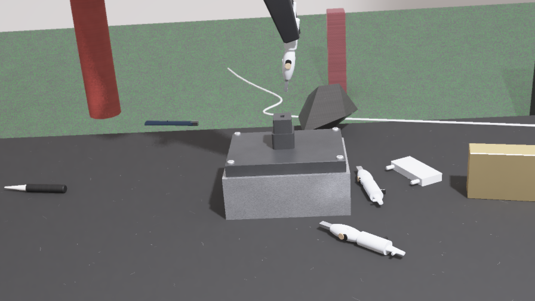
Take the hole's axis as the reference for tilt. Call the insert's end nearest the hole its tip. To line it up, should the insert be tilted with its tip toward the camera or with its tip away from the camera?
Tilt it 6° with its tip toward the camera.

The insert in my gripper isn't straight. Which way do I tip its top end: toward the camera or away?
Away from the camera.

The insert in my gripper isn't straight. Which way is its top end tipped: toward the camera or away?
Toward the camera.

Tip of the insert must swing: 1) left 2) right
2

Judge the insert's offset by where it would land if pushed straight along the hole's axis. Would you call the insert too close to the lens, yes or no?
No

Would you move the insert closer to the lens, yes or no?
Yes

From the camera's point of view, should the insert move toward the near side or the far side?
Toward the near side.

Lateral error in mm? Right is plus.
5.2 mm
